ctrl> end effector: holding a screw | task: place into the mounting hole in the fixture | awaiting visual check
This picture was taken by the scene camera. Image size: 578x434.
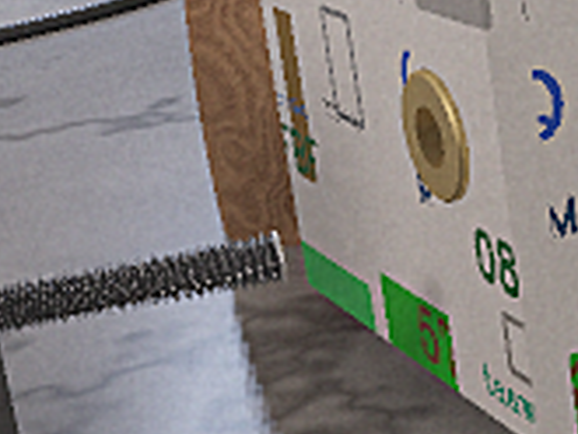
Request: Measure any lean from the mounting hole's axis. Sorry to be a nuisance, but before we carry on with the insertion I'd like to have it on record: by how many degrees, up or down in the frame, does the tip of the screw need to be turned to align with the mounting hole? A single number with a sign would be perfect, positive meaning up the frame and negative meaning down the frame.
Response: +5.0°
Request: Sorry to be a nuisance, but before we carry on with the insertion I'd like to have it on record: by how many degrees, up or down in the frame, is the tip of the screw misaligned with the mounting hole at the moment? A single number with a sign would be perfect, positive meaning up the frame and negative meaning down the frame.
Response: -5.0°
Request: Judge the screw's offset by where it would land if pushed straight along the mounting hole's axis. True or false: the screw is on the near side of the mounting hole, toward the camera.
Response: False
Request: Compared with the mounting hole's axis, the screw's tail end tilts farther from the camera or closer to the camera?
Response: Farther
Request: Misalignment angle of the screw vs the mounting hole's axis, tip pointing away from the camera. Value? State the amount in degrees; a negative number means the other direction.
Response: -10.4
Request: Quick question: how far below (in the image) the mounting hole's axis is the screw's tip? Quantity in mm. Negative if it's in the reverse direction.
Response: 8
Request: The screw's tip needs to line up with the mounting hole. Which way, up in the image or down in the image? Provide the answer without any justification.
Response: Up
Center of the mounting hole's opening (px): (429, 137)
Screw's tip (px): (280, 256)
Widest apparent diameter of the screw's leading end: 52 px
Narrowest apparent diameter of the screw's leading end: 6 px
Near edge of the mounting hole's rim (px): (441, 133)
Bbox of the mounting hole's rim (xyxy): [415, 106, 444, 168]
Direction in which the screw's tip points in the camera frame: [0.95, -0.17, 0.26]
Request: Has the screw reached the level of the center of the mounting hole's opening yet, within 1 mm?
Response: No
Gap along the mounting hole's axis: 20 mm
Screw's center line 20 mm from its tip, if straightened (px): (105, 306)
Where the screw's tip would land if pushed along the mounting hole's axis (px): (441, 210)
